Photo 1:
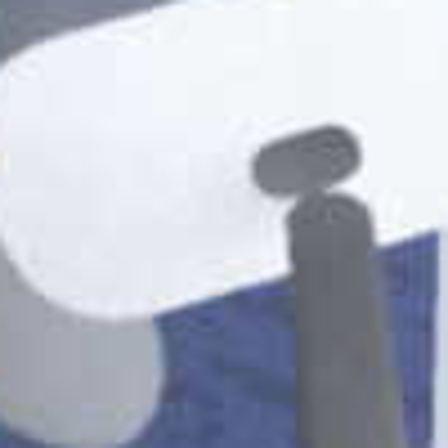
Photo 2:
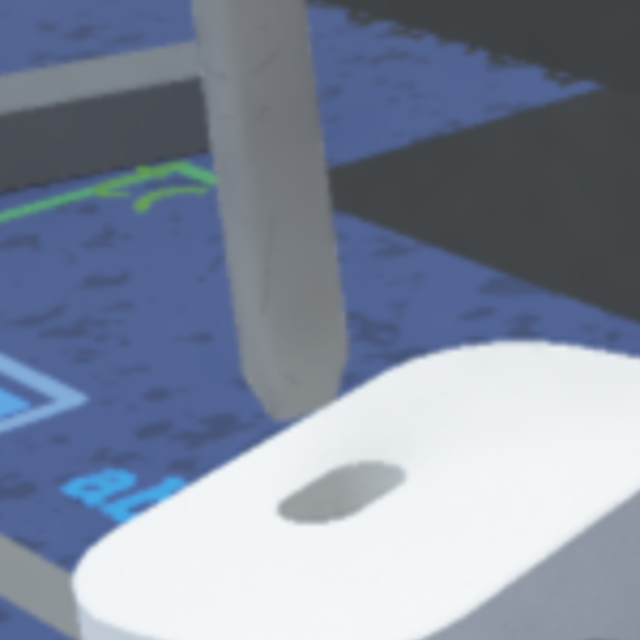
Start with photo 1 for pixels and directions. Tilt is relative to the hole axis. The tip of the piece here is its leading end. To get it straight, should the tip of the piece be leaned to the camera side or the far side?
Lean it 4.9° to the far side.
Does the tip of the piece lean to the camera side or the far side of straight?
It leans to the camera side, by 4.9°.
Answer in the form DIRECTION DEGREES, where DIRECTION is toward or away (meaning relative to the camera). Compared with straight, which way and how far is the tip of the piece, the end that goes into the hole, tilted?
toward 4.9
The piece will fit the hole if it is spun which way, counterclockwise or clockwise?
counterclockwise
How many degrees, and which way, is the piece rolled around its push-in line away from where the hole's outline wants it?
14.7° clockwise.
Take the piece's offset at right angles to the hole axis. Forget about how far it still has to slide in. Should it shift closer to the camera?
Yes
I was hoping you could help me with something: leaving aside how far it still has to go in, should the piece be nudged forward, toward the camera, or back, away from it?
forward
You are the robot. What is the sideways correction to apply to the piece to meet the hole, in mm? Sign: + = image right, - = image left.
-1 mm
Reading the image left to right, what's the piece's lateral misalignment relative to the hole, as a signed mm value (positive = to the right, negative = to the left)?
+1 mm
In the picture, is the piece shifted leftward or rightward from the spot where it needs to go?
It's shifted rightward.
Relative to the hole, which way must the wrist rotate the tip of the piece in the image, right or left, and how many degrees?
Left, 3.4 degrees
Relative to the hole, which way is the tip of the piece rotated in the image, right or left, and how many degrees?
Right, 3.4 degrees
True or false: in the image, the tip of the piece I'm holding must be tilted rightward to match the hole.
False
